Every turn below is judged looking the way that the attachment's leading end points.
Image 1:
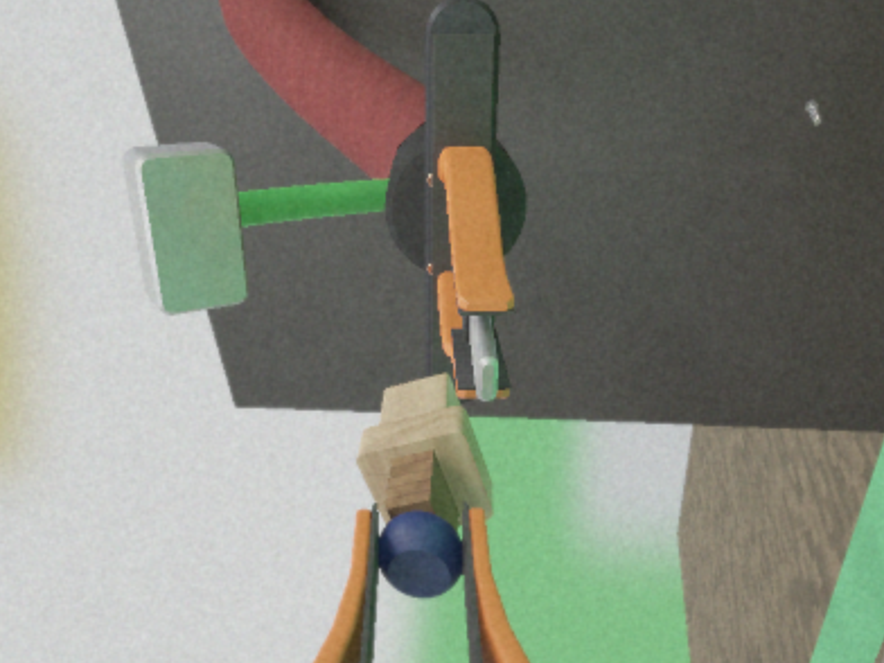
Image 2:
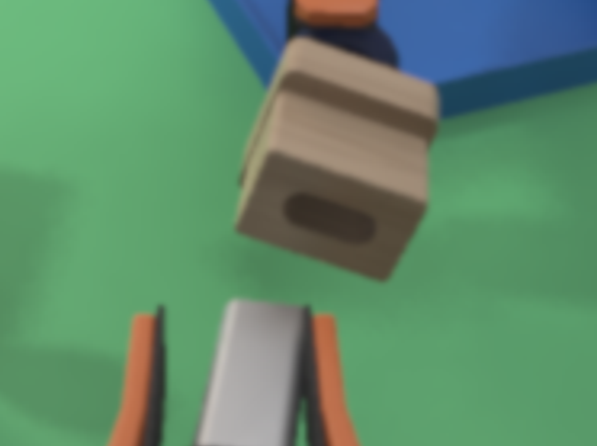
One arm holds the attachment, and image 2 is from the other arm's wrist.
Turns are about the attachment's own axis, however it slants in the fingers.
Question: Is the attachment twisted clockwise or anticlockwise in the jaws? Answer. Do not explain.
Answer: Anticlockwise

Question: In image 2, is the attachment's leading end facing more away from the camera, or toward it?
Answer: Toward

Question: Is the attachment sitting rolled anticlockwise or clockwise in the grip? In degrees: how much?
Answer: 18° anticlockwise
